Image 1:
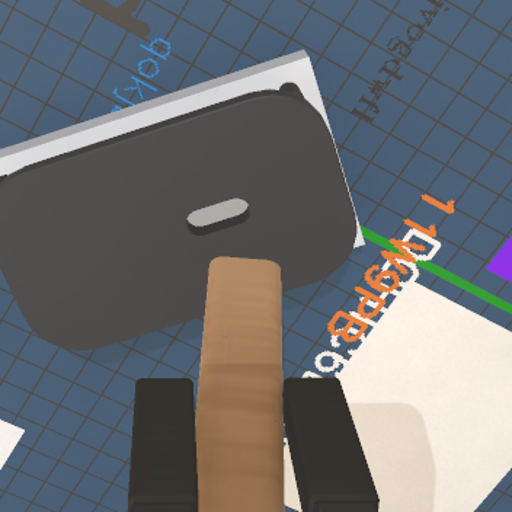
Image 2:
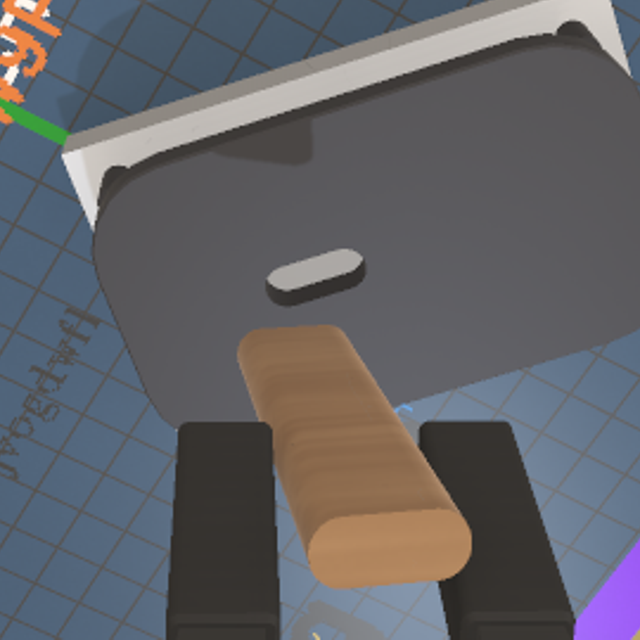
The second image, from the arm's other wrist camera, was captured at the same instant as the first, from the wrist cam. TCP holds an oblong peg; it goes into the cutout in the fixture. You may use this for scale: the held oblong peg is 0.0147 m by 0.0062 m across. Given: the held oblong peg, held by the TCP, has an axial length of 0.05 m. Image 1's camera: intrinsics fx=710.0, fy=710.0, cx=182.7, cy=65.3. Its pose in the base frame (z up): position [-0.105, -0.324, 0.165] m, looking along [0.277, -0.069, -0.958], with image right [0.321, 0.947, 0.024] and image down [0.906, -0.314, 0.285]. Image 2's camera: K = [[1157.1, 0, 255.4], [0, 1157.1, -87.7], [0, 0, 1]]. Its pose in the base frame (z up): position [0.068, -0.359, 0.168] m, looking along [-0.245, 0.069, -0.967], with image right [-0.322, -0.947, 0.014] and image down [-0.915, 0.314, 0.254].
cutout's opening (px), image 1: [218, 217]
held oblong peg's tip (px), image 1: [244, 268]
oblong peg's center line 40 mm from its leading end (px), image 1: [237, 464]
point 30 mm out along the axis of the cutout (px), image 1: [229, 294]
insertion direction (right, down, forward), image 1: [-0.02, -0.28, 0.96]
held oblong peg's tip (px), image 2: [293, 350]
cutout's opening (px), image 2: [315, 278]
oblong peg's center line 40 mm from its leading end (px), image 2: [364, 495]
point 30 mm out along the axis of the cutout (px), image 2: [331, 416]
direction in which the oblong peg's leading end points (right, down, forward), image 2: [-0.14, 0.03, 0.99]
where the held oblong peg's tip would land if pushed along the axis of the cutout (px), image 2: [287, 269]
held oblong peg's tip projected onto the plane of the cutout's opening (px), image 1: [236, 222]
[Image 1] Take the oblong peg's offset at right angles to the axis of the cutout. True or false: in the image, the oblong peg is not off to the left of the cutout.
True
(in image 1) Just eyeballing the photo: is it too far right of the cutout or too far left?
It's too far right.
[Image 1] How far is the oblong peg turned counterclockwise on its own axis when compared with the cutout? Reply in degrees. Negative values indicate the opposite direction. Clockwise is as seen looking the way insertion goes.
-19.3
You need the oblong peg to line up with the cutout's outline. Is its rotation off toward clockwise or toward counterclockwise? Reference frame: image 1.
It's off toward clockwise.
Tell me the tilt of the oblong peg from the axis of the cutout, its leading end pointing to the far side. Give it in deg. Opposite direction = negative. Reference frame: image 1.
-14.9
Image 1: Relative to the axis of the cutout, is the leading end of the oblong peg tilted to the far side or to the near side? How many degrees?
near side, 14.9°
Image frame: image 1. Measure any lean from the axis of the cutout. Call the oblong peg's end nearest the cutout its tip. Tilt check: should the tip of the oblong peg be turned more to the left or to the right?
left
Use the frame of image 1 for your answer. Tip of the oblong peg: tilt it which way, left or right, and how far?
9.8° to the left
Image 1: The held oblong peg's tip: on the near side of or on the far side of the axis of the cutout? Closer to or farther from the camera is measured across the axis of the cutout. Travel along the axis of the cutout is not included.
far side
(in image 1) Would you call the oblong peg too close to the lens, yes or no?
No
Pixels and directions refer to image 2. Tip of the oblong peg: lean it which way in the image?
Right
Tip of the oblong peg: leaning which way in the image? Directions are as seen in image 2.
Left
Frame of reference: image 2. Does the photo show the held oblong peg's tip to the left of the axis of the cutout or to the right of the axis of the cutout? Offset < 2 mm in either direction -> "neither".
left
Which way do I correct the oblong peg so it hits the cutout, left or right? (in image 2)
right
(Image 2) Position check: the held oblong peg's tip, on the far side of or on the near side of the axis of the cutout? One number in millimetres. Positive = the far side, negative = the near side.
-2
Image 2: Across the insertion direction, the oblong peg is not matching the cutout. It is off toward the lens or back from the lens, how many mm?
Toward the lens, 2 mm.
